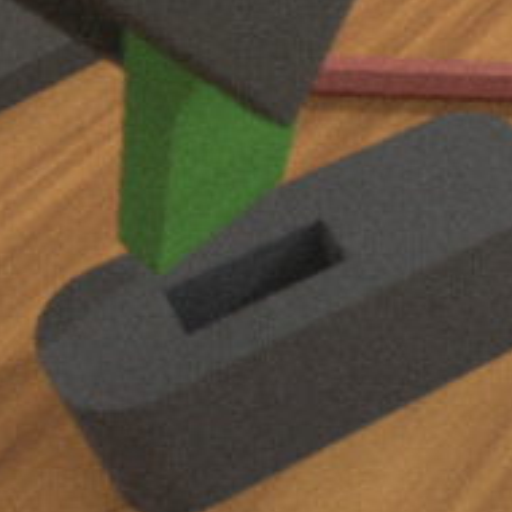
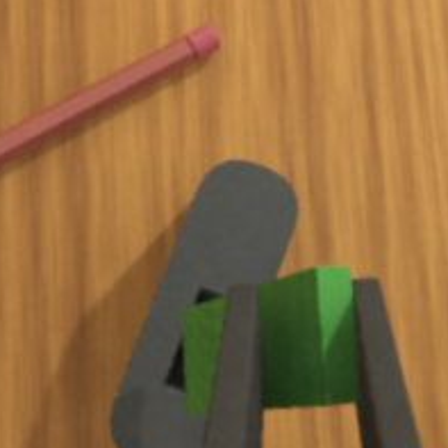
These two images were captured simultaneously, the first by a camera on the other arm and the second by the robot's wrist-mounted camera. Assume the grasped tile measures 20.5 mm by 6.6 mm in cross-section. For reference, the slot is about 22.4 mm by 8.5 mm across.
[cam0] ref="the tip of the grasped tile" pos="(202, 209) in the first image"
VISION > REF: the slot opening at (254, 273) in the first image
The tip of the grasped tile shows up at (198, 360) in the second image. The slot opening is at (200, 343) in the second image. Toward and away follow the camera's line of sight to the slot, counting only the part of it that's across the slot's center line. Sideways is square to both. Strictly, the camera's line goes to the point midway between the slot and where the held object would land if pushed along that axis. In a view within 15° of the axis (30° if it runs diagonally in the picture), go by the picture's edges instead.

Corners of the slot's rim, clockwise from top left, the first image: (161, 289), (318, 217), (346, 258), (185, 333)
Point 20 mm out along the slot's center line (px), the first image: (219, 165)
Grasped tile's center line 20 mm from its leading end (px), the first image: (218, 107)
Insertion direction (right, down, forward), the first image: [0.05, 0.64, 0.76]
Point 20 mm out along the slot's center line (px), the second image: (207, 344)
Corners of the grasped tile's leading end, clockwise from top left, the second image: (181, 310), (211, 309), (216, 411), (186, 414)
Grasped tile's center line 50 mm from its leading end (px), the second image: (337, 334)
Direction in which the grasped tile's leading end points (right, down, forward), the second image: [-0.55, 0.26, 0.80]
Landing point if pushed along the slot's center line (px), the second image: (193, 358)
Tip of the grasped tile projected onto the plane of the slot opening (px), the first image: (229, 284)

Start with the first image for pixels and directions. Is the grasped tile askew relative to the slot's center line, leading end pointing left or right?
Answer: Left

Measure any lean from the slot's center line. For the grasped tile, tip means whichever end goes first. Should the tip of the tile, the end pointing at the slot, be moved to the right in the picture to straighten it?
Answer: Yes

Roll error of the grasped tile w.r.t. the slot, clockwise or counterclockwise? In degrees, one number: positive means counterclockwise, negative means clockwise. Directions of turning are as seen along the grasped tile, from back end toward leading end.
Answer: +22.4

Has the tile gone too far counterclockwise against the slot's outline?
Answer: Yes

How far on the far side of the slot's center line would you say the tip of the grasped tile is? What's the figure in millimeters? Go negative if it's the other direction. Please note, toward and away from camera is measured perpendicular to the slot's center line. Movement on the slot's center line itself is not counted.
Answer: -0.4

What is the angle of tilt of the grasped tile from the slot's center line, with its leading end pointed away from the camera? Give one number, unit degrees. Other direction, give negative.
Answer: +15.1

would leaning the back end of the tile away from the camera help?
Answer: yes
